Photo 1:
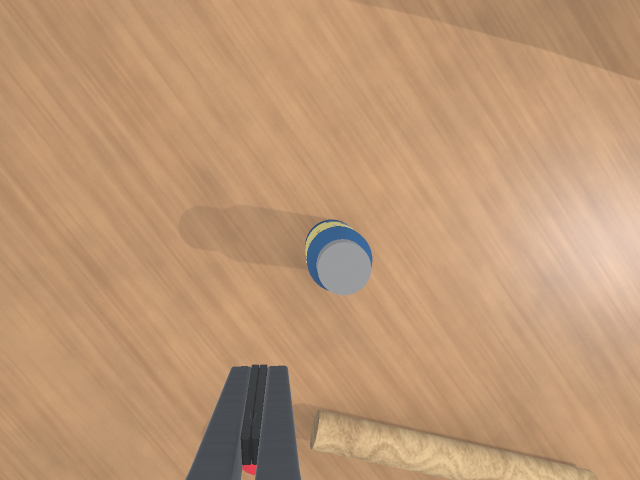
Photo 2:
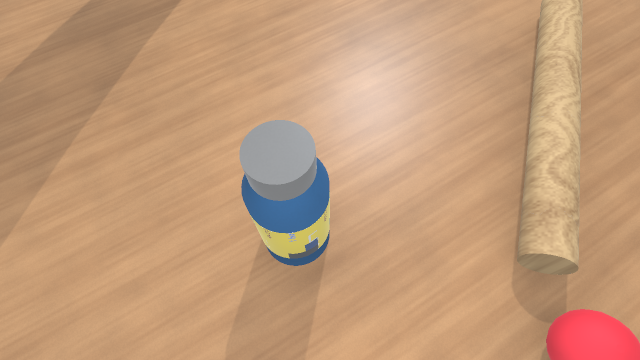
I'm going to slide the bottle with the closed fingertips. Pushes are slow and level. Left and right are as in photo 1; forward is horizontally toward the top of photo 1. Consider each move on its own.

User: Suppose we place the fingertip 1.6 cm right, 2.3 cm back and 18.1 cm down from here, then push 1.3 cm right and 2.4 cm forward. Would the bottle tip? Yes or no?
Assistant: No

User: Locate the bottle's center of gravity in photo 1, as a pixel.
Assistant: (336, 254)

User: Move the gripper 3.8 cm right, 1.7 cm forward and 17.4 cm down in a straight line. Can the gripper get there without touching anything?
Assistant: No

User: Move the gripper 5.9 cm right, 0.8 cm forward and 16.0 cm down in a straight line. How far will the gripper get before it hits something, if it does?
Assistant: About 11.1 cm

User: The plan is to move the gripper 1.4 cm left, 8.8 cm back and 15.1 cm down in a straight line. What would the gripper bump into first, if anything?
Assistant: Nothing
